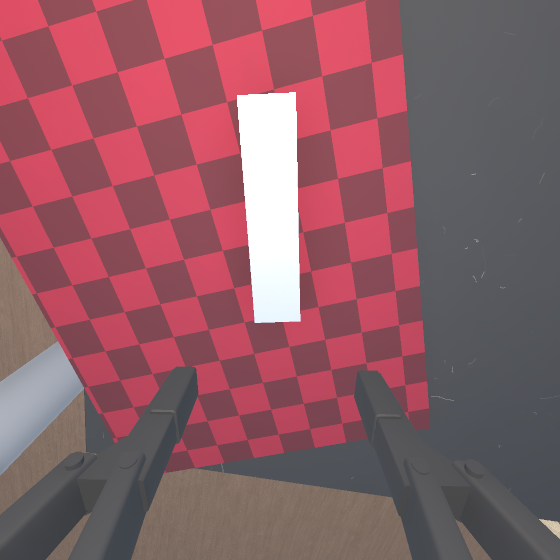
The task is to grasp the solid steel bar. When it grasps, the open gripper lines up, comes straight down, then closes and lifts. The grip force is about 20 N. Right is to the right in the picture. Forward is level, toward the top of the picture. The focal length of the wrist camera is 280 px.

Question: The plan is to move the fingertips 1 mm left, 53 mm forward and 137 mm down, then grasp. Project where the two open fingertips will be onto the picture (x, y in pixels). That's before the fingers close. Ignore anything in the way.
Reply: [236, 220] and [318, 222]

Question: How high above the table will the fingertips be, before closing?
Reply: 7 mm

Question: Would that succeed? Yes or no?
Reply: Yes
